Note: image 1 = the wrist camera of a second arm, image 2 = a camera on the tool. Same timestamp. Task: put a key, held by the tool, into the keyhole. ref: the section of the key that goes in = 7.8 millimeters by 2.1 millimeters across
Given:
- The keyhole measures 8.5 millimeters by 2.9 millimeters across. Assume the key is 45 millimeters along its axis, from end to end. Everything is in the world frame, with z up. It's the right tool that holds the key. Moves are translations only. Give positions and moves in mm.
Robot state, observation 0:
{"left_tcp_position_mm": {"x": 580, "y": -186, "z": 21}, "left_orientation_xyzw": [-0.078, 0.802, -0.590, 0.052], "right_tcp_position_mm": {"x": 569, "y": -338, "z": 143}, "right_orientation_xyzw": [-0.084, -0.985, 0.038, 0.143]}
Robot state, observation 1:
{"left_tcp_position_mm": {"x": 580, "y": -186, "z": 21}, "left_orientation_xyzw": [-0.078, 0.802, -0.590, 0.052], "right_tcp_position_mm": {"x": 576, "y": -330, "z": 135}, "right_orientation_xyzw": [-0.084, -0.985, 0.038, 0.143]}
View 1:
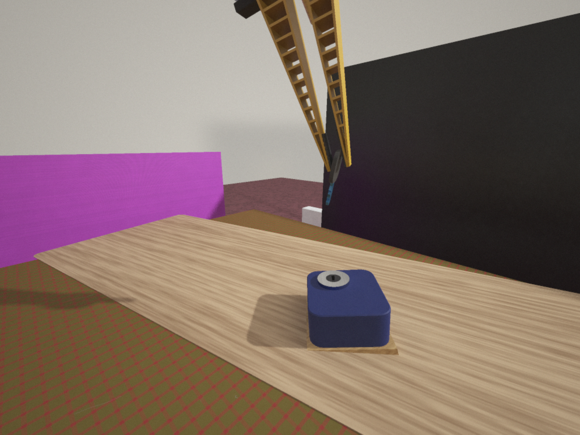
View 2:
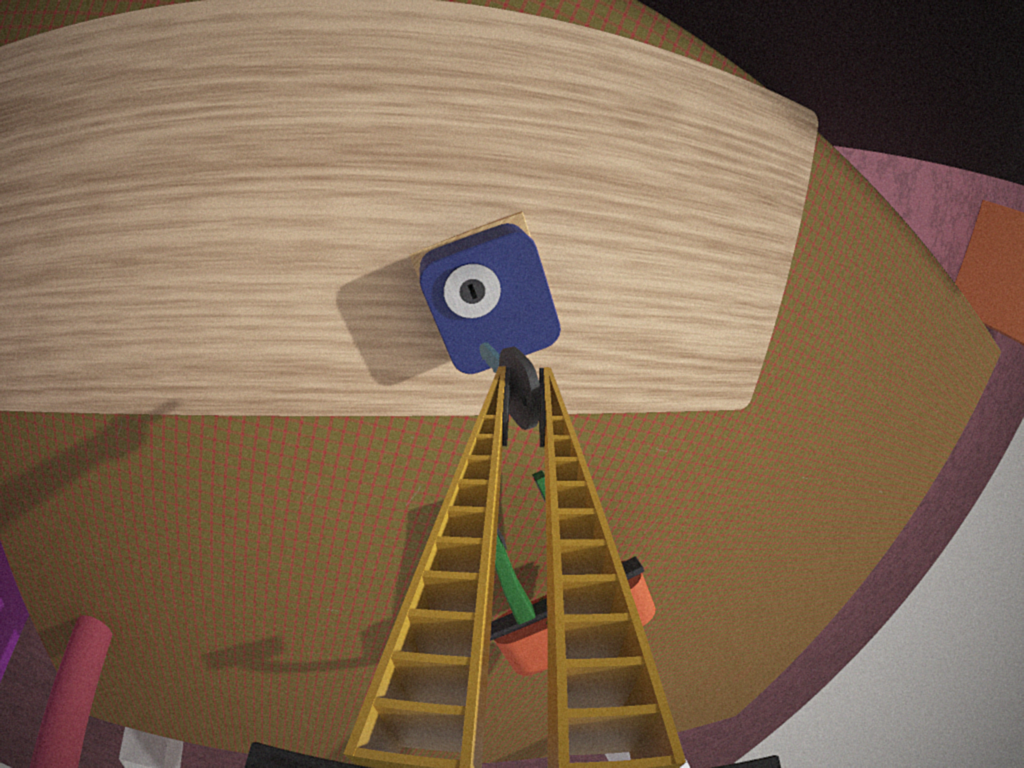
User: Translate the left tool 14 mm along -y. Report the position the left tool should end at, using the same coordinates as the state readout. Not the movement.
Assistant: {"x": 580, "y": -200, "z": 21}
